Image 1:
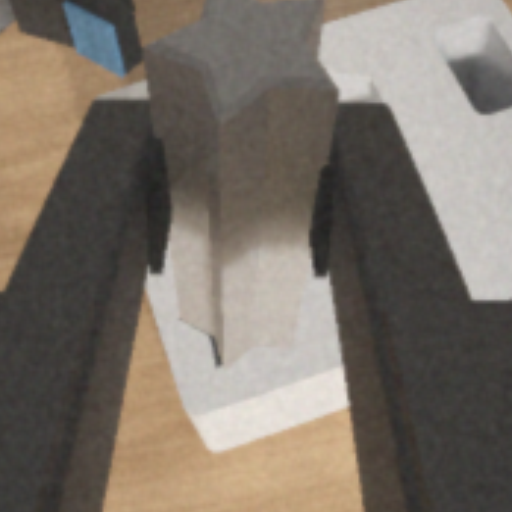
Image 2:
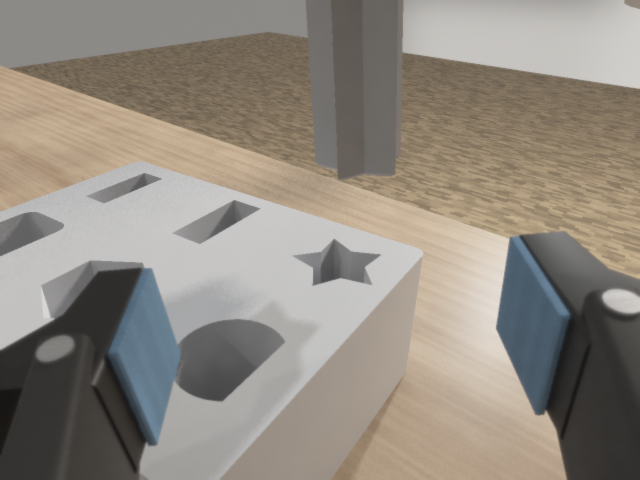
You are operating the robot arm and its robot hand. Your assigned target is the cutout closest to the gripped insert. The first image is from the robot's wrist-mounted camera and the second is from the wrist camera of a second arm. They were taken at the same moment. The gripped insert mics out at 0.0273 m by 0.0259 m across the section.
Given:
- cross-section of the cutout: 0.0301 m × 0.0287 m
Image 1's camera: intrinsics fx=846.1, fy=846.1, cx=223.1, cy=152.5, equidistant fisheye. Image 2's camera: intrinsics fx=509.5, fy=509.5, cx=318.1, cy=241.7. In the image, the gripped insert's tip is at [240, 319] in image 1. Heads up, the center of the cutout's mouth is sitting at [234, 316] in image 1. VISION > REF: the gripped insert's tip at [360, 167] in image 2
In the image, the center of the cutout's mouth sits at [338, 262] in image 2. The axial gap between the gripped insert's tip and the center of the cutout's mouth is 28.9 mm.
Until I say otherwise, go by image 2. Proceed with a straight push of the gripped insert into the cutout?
Not yet. Swing the gripped insert's top 5° right and 2° toward the camera, pivoting on its tip. Twist it 2° clockwise, as seen from its top. Shift the gripped insert 5.3 mm left and 10.4 mm toward the camera. Then slide it straight in.
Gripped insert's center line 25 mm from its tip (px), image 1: [242, 276]
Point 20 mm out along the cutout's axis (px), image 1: [227, 290]
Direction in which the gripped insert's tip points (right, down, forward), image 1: [0.01, 0.54, 0.84]
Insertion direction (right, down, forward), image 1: [0.09, 0.51, 0.86]
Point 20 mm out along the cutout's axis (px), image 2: [340, 207]
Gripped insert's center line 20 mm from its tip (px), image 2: [359, 102]
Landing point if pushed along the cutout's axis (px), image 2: [355, 247]
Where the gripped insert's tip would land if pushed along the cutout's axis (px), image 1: [248, 354]
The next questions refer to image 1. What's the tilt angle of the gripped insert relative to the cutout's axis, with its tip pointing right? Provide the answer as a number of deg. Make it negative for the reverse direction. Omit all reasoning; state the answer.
-5
